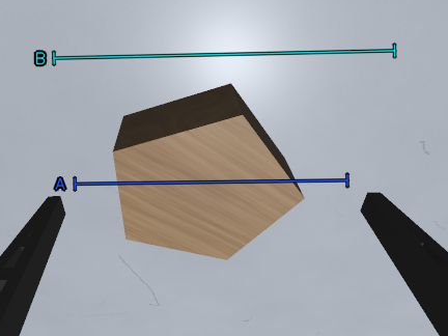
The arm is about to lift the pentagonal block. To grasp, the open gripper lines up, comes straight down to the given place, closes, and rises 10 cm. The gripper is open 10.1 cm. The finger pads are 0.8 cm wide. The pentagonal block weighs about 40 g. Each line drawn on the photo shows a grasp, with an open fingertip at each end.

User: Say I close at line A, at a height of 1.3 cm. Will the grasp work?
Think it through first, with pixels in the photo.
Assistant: Open fingertips: [74, 183] and [347, 180]
Way in: clear.
The fingers overlap it by 0.9 cm from their tips.
Width at the pads: 6.3 cm
Once gripped, the pads press on it head-on.
Weight: about 40 g
Center of mass: [200, 177], 0.3 cm horizontally from the middle of where it's gripped
The pads can hold that.
Answer: Yes.
